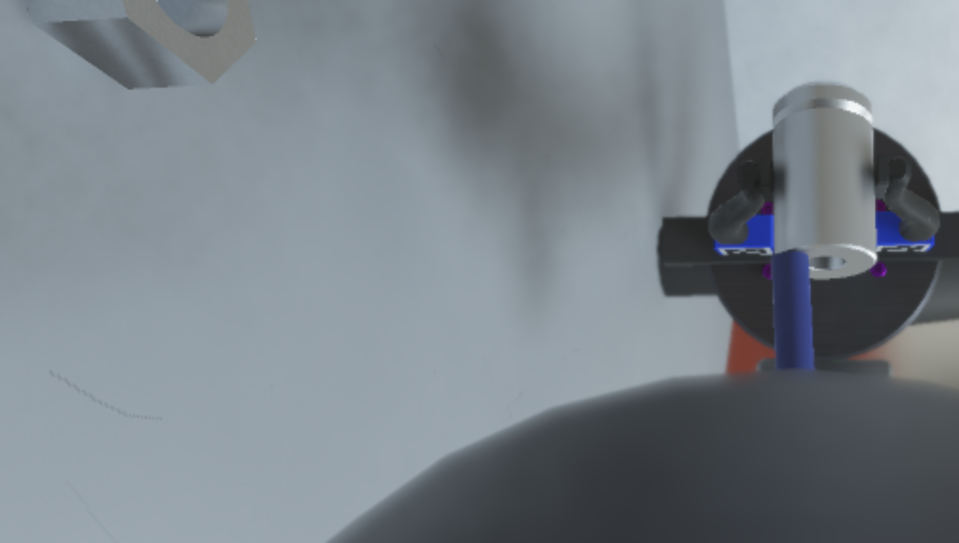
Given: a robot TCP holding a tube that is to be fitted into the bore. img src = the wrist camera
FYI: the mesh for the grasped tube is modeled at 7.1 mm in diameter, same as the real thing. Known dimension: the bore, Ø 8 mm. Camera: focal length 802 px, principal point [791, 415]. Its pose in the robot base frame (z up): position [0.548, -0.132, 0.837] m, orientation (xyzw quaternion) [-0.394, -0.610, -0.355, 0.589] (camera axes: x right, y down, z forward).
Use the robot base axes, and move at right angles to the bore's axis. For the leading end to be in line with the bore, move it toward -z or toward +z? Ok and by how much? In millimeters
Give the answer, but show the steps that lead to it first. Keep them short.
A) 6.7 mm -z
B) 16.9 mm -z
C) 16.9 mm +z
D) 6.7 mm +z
Move to the right ≈ 6.8 mm, along [0.00, 0.03, 1.00]
Move further from the camera ≈ 4.9 mm, along [-0.31, 0.95, -0.03]
z: 6.8 × 1.0 + 4.9 × -0.03 = 6.7 mm
=> D

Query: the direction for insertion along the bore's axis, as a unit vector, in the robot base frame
[-0.95, -0.31, 0.01]

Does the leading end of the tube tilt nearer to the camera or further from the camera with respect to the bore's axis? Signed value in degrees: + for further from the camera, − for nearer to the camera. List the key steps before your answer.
If it were straight, the tube would be seen about 71° from end-on
It's seen about 72° from end-on
Its back end leans 72 - 71 = 1° further from the camera, so its leading end points nearer to the camera
=> -1

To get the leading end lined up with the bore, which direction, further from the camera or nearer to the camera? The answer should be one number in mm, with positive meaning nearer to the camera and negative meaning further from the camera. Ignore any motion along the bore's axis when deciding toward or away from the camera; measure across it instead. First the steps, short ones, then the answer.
Leading end at [789, 257], bore at [825, 263]
Gap along the axis ≈ 0.3 mm
Pushed straight in, it lands at [789, 255]
Its miss has a component of 8.5 px nearer to the camera
Scale that way ≈ 1.74 px/mm
Offset = 8.5 / 1.74 = 4.9 mm
=> -4.9

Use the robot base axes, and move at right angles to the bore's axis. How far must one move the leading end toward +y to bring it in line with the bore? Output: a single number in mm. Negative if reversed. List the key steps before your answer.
Move to the right ≈ 6.8 mm, along [0.00, 0.03, 1.00]
Move further from the camera ≈ 4.9 mm, along [-0.31, 0.95, -0.03]
y: 6.8 × 0.03 + 4.9 × 0.95 = 4.9 mm
=> 4.9

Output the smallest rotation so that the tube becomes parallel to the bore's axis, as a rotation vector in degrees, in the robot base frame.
[0, 1, -1]

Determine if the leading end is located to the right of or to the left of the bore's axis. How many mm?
6.8 mm left

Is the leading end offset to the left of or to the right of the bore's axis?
left

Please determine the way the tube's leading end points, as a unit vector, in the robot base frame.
[-0.94, -0.33, -0.02]

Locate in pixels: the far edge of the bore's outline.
[824, 270]

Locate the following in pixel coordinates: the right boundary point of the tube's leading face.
[808, 256]

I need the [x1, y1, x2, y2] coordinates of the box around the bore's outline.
[805, 256, 845, 270]

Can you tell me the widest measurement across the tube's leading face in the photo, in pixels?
37

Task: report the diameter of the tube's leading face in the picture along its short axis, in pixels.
12

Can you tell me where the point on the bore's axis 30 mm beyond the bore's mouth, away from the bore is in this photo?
[828, 415]

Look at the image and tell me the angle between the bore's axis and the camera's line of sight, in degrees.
71

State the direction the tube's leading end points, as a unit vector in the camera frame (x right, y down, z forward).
[-0.04, -0.99, 0.12]

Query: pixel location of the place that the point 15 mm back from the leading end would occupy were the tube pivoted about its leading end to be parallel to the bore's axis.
[791, 334]
